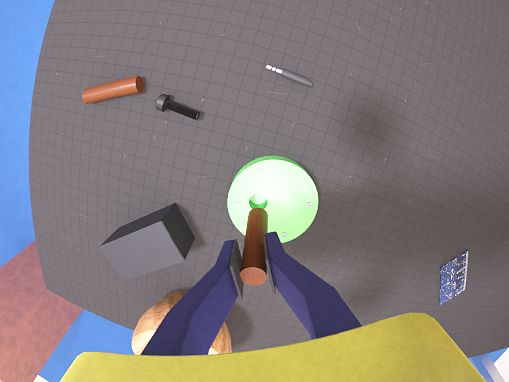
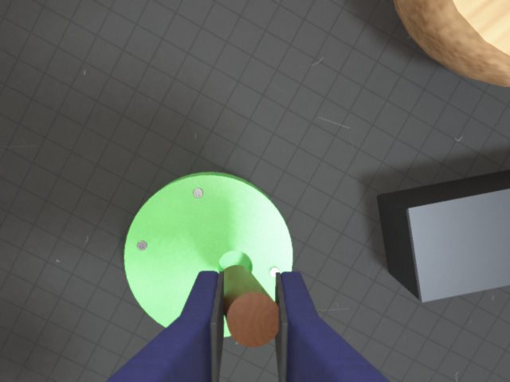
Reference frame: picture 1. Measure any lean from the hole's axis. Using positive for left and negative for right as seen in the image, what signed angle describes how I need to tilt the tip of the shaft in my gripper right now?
2°
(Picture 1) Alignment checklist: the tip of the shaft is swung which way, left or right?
right
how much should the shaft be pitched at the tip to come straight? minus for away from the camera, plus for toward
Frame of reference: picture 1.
-10°
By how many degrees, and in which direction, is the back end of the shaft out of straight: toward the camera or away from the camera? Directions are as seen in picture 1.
10°, away from the camera
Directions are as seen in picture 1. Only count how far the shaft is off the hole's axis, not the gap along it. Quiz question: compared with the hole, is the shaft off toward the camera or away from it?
Away from it
